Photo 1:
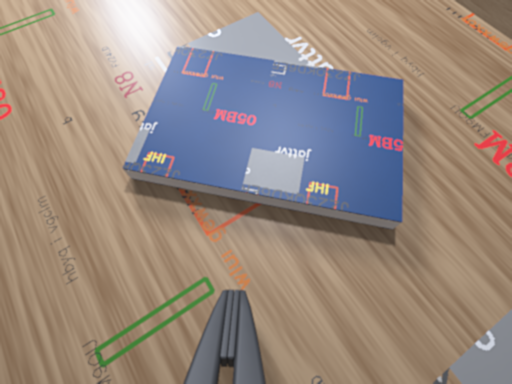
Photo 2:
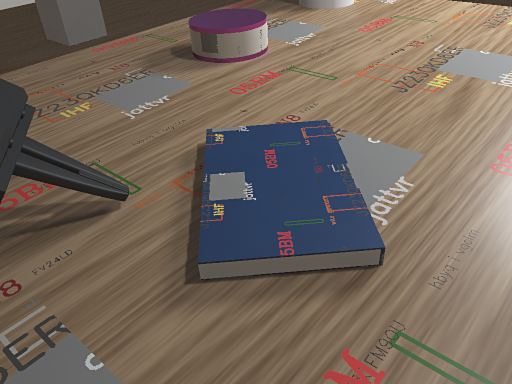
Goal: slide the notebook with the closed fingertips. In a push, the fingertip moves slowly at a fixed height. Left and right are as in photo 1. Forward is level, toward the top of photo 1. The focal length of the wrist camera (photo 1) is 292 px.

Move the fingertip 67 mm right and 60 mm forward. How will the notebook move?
It slides, and turns counterclockwise by about 20° (seen from above).

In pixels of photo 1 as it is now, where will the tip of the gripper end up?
(367, 170)
